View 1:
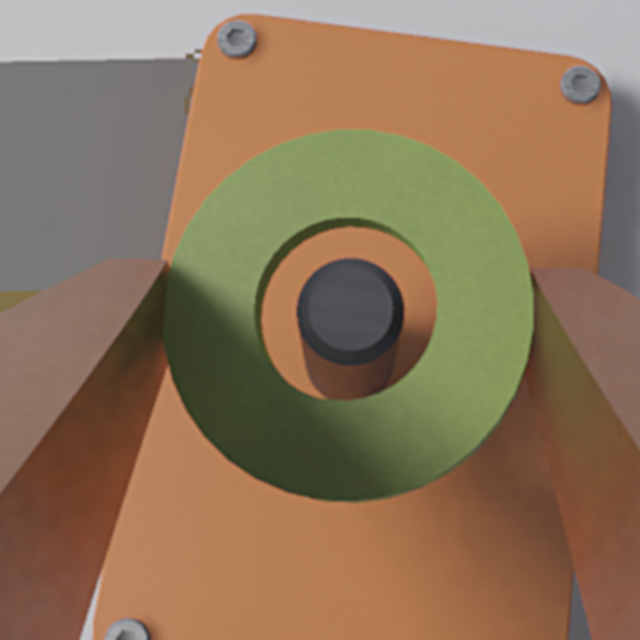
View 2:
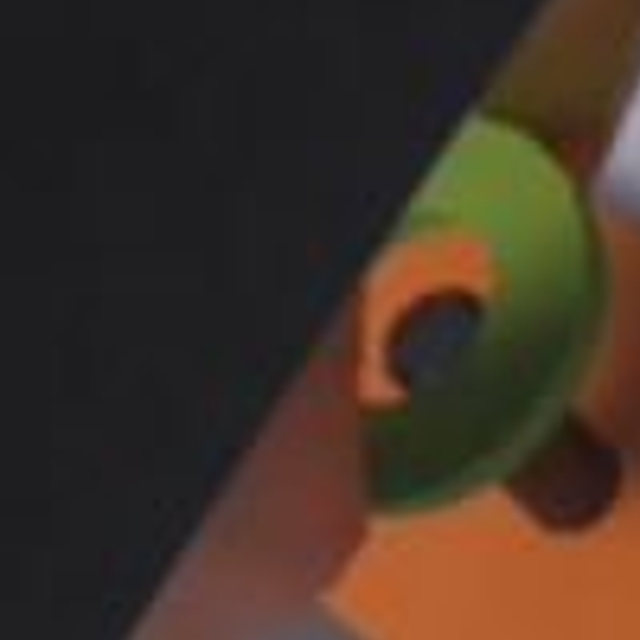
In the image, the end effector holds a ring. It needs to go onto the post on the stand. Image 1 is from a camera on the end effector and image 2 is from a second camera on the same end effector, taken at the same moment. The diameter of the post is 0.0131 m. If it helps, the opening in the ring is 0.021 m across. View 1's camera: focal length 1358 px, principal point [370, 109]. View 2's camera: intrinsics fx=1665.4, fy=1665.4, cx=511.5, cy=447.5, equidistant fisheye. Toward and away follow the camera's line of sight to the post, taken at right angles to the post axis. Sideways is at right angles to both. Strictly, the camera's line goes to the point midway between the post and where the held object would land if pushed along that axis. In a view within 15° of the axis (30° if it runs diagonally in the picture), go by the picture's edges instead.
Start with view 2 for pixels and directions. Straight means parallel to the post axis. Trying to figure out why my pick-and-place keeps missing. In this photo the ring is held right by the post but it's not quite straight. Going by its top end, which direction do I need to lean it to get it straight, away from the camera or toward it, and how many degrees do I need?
Away from the camera, 3°

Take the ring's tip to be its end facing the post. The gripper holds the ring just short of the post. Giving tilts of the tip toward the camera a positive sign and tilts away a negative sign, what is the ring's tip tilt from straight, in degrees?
-3°

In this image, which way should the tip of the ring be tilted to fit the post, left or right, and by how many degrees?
Left, 7 degrees

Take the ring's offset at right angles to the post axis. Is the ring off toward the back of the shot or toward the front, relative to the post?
Toward the front
